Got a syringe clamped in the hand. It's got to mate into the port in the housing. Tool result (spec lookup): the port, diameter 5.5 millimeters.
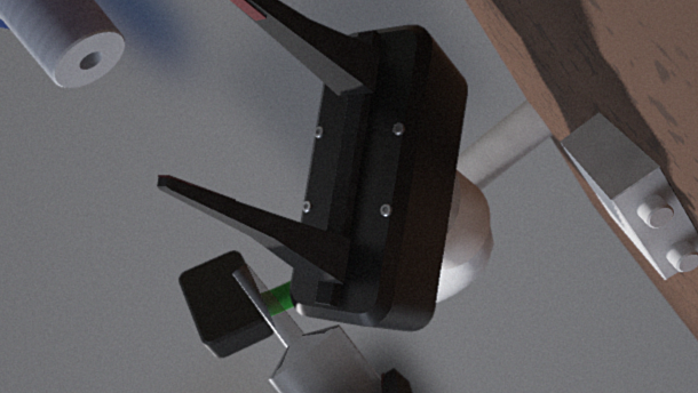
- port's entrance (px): (90, 60)
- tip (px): (240, 268)
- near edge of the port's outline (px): (86, 55)
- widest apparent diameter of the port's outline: 26 px
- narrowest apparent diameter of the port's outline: 13 px
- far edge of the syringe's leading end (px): (240, 269)
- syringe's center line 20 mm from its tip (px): (296, 341)
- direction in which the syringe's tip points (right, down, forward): [-0.61, -0.79, -0.03]
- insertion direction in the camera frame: [-0.62, -0.78, -0.09]
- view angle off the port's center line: 64 deg
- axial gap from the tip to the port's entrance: 54.2 mm
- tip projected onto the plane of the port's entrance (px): (72, 65)
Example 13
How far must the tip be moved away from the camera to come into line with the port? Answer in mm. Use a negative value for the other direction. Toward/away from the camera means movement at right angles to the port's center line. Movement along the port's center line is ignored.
2.8
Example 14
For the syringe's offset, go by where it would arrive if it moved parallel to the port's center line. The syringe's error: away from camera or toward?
Toward the camera.
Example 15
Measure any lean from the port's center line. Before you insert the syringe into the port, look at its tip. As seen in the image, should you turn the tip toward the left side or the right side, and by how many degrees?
The left side, 2 degrees
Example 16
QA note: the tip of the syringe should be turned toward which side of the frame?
Left
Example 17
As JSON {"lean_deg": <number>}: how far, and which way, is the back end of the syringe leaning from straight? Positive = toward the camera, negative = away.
{"lean_deg": 3}
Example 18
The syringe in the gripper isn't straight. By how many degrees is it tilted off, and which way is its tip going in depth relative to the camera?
3°, tip away from the camera
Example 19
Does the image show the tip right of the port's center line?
no
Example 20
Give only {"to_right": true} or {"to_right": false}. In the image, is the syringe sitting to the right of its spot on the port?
{"to_right": false}
